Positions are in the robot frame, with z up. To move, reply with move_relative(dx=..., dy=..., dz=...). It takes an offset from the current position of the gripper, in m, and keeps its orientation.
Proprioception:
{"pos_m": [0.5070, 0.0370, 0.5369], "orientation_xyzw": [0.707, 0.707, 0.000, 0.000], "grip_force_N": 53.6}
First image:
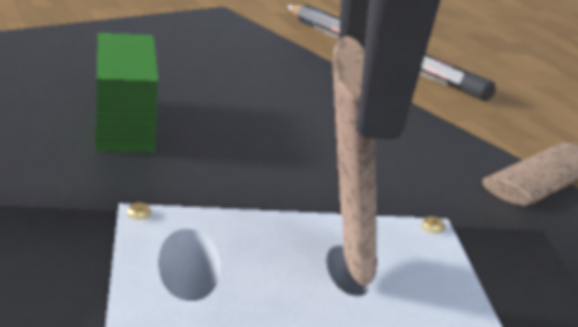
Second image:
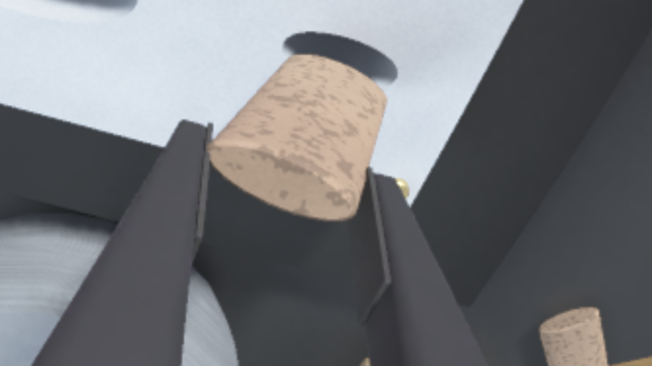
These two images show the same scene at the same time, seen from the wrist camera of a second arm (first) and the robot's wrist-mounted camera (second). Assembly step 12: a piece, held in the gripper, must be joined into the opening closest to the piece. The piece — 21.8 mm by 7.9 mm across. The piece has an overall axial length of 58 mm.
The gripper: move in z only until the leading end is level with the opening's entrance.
move_relative(dx=0.0000, dy=0.0000, dz=-0.0050)
